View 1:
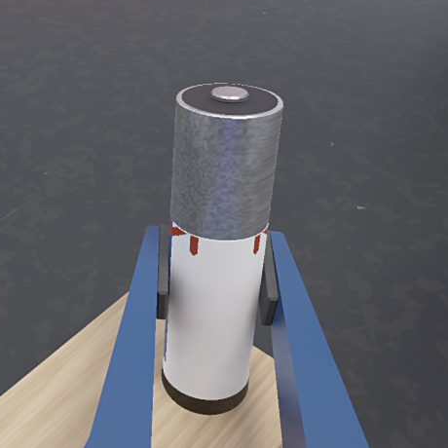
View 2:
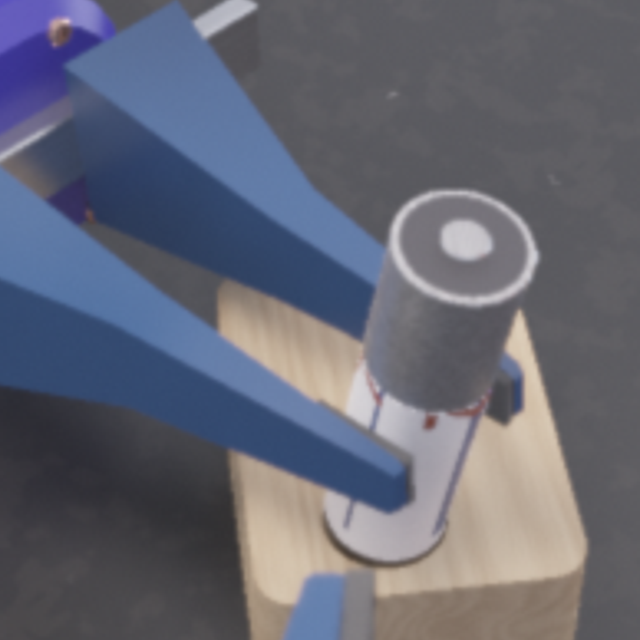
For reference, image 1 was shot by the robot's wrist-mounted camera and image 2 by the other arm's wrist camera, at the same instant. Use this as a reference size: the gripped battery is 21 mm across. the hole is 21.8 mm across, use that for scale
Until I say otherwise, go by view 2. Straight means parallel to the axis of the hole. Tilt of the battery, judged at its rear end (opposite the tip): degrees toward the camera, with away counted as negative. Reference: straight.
7°
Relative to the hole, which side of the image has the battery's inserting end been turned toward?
Left
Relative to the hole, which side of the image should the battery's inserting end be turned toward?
Right
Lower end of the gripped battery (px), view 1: (205, 369)
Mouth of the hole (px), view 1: (204, 376)
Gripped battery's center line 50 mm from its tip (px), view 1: (221, 188)
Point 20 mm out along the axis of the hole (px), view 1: (211, 323)
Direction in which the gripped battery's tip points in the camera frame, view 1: [-0.01, 0.90, 0.45]
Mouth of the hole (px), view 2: (384, 519)
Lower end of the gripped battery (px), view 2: (385, 508)
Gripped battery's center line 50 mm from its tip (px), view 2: (438, 330)
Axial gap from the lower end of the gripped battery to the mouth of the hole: 0.28 cm
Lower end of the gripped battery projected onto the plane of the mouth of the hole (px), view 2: (385, 519)
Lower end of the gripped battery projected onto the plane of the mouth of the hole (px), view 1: (204, 376)
